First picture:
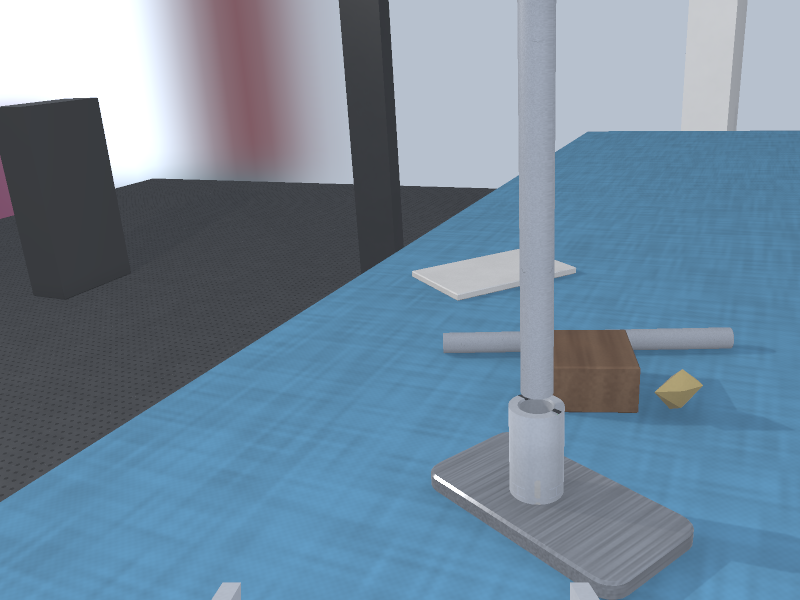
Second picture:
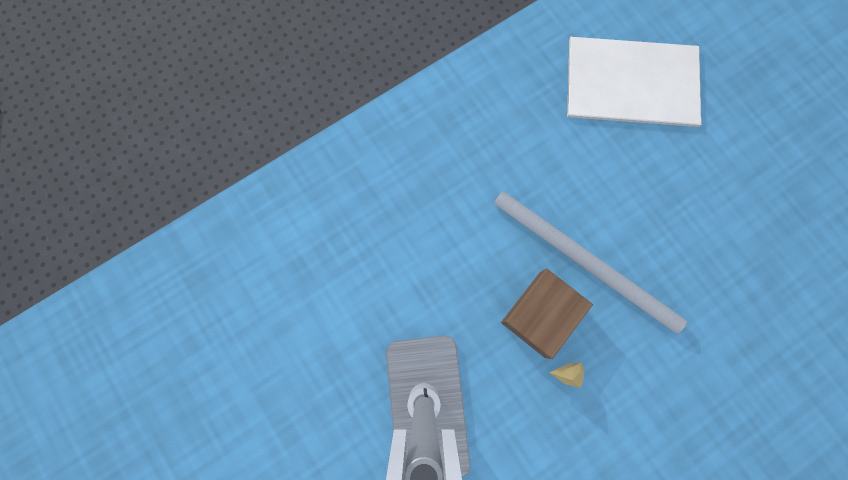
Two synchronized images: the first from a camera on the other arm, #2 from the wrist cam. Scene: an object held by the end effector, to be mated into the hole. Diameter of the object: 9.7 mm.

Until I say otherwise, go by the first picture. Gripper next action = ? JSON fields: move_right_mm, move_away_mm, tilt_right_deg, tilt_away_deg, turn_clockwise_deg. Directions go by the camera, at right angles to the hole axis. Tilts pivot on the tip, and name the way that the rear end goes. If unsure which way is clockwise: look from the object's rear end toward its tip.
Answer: {"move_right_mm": -0.2, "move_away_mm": 0.2, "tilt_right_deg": 0, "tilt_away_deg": 0, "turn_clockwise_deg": 0}

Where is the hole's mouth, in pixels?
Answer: (536, 405)

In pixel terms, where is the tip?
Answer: (536, 392)

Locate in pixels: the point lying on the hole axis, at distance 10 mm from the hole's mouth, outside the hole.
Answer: (536, 375)

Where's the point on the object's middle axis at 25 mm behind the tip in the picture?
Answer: (536, 314)

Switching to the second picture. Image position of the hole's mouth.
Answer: (423, 405)

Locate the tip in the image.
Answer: (423, 407)

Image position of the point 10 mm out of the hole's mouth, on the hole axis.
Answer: (423, 408)

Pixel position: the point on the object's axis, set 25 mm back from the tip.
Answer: (423, 414)

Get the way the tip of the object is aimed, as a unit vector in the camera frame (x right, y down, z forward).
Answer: [0.00, 0.19, 0.98]

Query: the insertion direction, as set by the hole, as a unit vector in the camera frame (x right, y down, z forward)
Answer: [0.00, 0.19, 0.98]

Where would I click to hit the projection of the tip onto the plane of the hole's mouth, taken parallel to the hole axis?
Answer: (423, 405)

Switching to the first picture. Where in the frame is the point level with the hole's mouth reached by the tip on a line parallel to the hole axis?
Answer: (536, 405)

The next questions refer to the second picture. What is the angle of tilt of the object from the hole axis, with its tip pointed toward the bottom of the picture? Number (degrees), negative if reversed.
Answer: 0

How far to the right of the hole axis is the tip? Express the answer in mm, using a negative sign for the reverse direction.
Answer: 0.0

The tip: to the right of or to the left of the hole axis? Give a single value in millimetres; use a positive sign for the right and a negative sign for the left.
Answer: 0.0
